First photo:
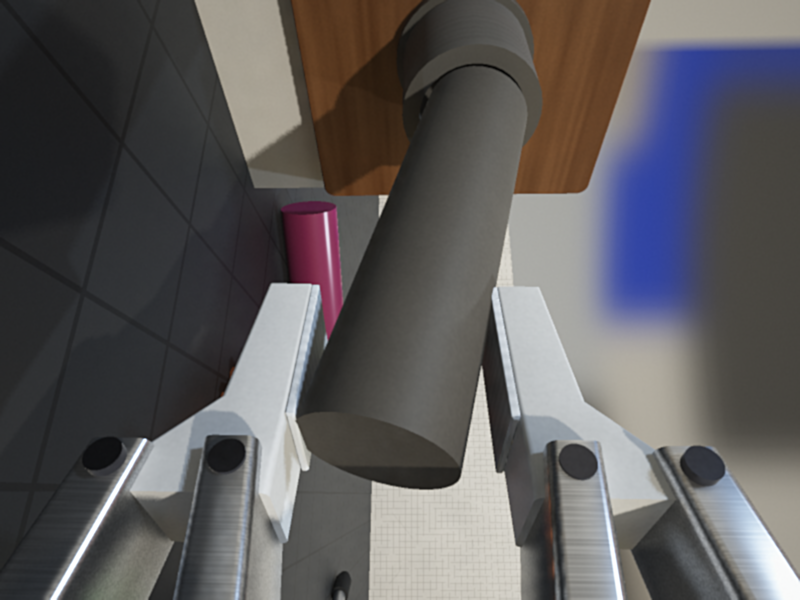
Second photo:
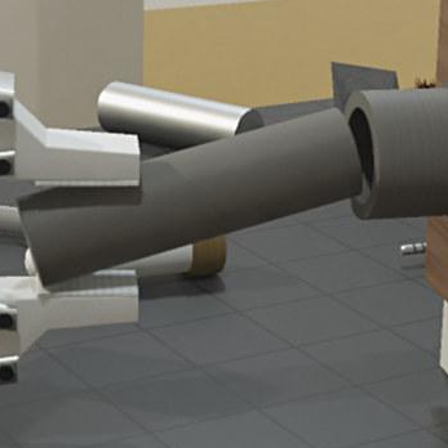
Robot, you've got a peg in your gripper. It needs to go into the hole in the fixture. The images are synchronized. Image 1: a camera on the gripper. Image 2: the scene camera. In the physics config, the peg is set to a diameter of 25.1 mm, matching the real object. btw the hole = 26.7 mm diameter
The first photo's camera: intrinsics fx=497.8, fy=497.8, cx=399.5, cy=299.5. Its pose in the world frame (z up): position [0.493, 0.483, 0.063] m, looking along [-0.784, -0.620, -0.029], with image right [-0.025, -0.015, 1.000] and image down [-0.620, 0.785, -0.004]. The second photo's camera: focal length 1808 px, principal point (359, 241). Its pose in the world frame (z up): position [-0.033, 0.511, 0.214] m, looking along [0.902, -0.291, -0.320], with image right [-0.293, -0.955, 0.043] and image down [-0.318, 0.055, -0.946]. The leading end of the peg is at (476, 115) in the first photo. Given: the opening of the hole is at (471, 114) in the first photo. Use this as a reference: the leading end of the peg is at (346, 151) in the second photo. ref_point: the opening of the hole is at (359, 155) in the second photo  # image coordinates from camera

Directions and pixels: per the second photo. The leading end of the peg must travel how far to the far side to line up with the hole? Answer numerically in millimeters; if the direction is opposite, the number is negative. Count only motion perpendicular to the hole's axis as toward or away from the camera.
-1.4
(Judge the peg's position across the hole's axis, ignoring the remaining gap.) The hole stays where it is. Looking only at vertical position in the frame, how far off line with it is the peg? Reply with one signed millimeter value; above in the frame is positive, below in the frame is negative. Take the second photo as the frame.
+1.2 mm
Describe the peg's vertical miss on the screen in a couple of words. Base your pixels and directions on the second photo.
Too far up
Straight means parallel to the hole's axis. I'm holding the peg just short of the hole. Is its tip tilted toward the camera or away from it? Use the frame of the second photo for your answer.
Toward the camera.
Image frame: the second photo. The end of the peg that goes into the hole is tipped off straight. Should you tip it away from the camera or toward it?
away
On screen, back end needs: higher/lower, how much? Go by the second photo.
Higher, 13°
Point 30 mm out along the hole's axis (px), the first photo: (481, 190)
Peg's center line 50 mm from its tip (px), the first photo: (433, 258)
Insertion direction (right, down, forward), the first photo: [0.02, -0.78, 0.62]
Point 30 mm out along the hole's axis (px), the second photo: (253, 160)
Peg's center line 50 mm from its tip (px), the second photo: (172, 201)
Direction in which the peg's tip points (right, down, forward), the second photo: [0.94, -0.28, 0.21]
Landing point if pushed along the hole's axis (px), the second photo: (357, 151)
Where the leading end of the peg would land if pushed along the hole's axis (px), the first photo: (475, 108)
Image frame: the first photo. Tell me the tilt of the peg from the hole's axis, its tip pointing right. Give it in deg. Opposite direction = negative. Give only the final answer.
14
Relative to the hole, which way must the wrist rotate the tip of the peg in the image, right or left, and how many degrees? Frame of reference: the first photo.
Left, 14 degrees
